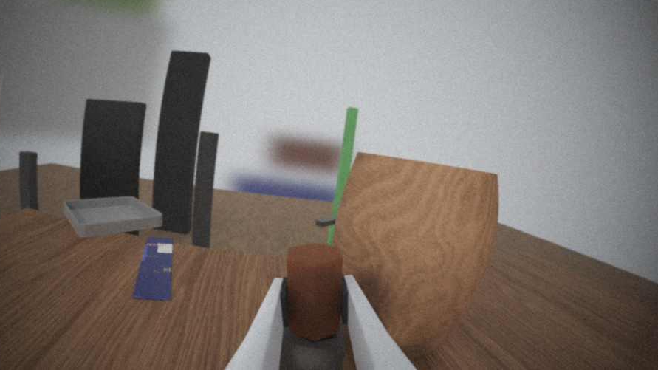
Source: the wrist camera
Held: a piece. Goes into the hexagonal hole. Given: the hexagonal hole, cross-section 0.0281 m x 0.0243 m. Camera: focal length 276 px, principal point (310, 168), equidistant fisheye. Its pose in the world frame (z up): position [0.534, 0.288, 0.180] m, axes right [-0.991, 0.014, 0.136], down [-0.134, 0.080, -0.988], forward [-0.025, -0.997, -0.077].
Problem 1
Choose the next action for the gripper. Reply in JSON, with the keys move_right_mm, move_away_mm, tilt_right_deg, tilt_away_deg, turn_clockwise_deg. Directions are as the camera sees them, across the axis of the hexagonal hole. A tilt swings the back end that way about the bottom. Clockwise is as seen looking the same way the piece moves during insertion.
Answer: {"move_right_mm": -0.1, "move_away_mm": 5.8, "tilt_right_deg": 8, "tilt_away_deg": 0, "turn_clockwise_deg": 3}
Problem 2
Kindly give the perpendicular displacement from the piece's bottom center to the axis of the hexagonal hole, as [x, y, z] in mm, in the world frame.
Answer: [-0.7, -5.8, 0.0]
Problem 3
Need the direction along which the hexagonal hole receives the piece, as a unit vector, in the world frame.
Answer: [0.00, 0.00, -1.00]
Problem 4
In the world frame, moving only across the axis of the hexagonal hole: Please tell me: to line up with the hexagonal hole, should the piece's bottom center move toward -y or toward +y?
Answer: -y
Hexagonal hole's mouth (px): (313, 326)
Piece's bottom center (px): (314, 324)
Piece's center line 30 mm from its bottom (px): (314, 272)
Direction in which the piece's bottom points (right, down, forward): [0.01, 1.00, 0.06]
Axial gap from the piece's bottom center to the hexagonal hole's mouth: 5.9 mm
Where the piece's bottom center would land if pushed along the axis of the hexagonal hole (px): (312, 332)
